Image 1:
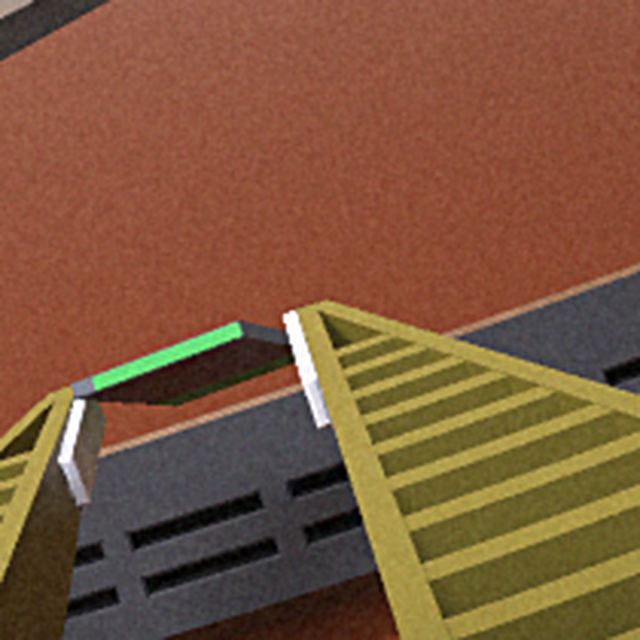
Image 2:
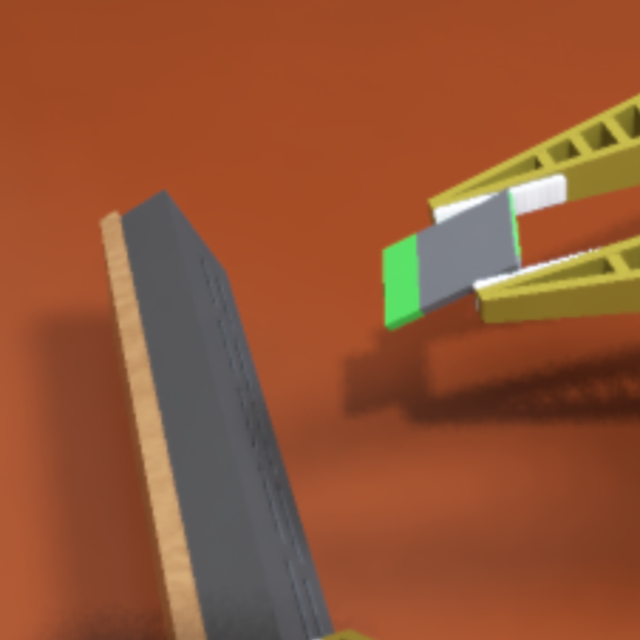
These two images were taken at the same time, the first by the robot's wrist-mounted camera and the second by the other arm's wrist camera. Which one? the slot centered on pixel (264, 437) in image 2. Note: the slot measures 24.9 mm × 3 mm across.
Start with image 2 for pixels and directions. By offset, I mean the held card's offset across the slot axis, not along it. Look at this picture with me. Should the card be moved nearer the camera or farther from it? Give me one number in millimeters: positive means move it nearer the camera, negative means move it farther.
-27 mm
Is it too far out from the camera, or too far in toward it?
Too far in toward the camera, 27 mm.
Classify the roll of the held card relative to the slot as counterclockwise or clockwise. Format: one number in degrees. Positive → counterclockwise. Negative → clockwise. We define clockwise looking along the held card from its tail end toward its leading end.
0
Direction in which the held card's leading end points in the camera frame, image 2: [-0.82, 0.31, 0.48]
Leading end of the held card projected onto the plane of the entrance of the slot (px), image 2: [210, 392]
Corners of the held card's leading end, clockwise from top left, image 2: [382, 250], [387, 256], [389, 331], [384, 325]
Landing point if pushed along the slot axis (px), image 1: [263, 377]
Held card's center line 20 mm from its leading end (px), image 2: [465, 251]
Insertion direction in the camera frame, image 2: [-0.86, 0.46, 0.22]
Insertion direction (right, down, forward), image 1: [0.09, 0.12, 0.99]
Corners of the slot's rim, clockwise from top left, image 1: [303, 528], [434, 484], [439, 499], [309, 544]
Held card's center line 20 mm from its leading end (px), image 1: [193, 366]
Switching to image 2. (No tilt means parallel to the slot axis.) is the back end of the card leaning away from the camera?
no
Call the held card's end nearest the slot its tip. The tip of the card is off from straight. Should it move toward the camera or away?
toward
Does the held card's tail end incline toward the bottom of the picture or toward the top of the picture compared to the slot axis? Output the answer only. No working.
Down
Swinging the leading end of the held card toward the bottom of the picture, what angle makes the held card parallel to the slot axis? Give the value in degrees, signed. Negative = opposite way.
5
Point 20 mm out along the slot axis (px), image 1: [376, 525]
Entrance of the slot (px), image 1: [372, 514]
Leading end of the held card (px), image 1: [247, 373]
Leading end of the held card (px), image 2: [386, 290]
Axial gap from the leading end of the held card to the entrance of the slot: 47 mm
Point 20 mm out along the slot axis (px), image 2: [331, 399]
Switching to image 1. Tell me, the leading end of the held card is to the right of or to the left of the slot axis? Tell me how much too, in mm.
Left, 20 mm
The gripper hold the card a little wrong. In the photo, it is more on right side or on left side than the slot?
Left side
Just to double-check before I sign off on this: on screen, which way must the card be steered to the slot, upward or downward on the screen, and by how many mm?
Downward, 25 mm
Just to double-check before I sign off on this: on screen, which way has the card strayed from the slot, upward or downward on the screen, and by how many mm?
Upward, 25 mm
